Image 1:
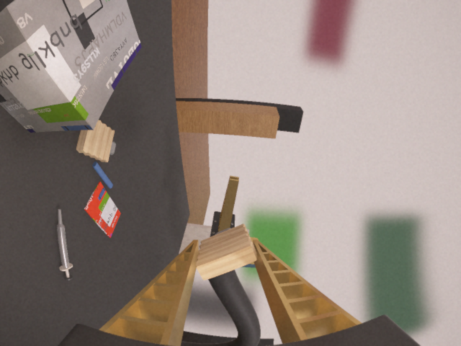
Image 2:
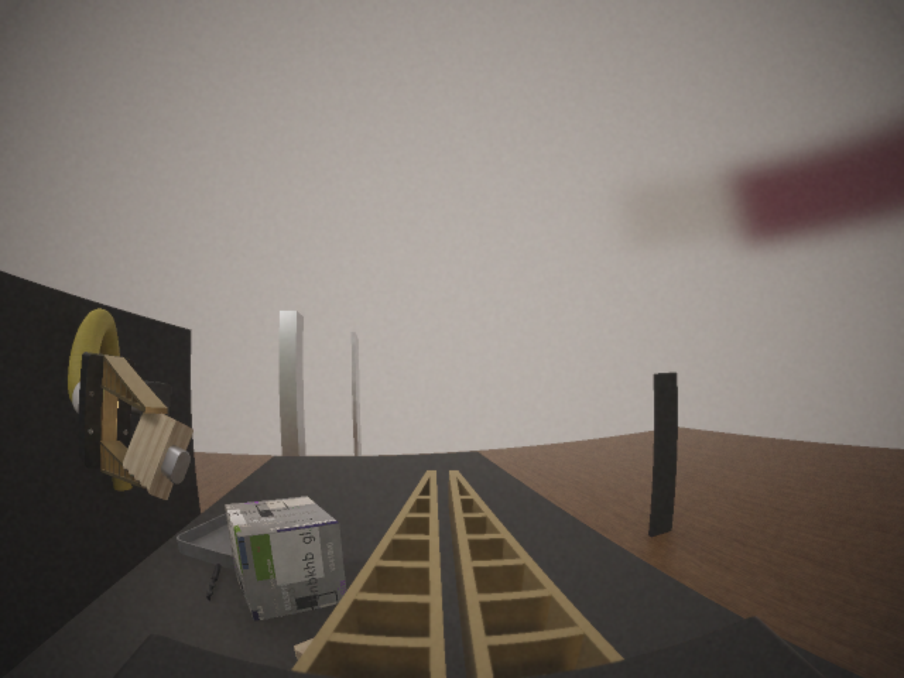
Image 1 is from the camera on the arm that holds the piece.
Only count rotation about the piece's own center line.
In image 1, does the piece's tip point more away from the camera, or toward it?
Away
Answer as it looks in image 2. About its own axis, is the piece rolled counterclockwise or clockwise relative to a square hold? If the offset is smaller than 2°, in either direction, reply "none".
Clockwise
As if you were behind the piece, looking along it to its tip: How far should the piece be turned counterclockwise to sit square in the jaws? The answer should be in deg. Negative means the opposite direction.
-24
